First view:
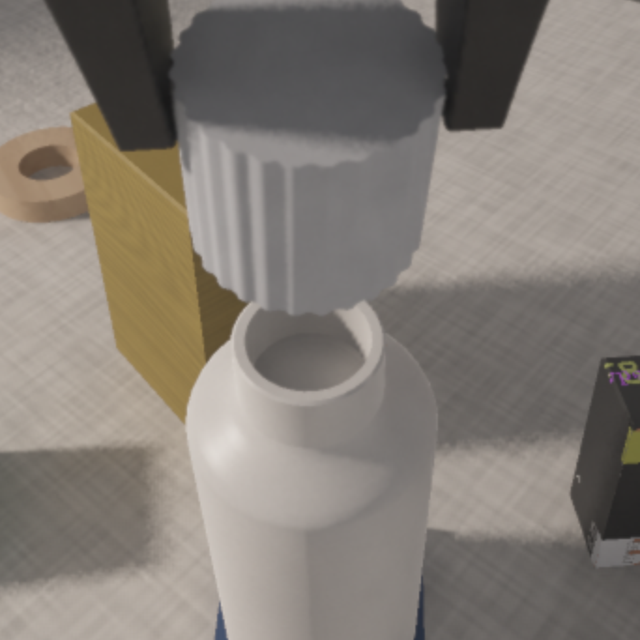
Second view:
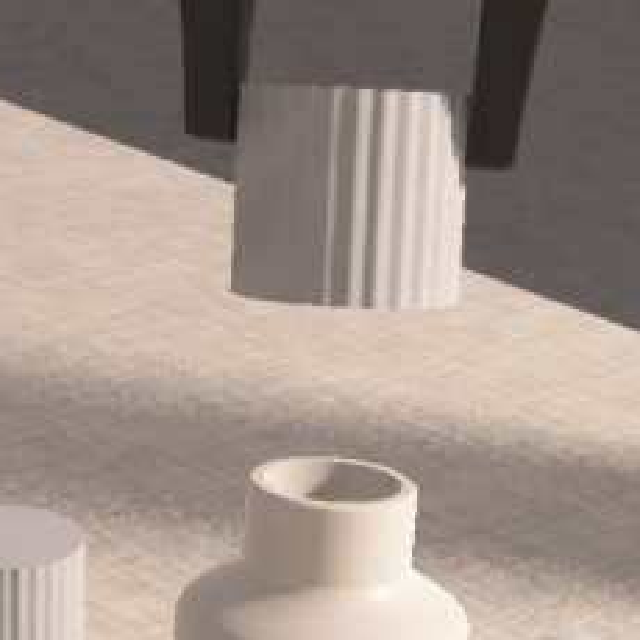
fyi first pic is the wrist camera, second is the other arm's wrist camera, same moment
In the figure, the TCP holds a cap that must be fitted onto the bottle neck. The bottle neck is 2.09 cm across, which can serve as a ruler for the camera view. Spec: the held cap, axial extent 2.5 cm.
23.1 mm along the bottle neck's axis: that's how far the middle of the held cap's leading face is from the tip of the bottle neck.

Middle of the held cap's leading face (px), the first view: (306, 216)
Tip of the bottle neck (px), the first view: (307, 338)
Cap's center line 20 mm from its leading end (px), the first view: (307, 96)
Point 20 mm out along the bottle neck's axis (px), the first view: (303, 234)
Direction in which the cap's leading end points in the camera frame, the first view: [0.01, 0.64, 0.77]
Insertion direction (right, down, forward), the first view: [0.04, 0.73, 0.69]
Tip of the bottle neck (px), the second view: (333, 480)
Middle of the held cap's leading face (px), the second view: (344, 296)
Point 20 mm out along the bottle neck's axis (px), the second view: (345, 322)
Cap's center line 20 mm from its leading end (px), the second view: (352, 128)
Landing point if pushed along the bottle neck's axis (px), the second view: (329, 480)
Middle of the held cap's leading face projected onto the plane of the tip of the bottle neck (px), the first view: (311, 338)

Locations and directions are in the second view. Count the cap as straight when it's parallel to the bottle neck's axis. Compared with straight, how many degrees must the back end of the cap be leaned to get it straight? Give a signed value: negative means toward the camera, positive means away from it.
-7.0°

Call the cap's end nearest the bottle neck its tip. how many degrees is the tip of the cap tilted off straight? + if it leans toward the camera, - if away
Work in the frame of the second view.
+7.0°

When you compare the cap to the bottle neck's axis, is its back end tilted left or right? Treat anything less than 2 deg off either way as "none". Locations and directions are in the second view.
none

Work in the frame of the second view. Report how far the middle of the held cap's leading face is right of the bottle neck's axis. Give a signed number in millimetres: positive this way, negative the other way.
-0.4
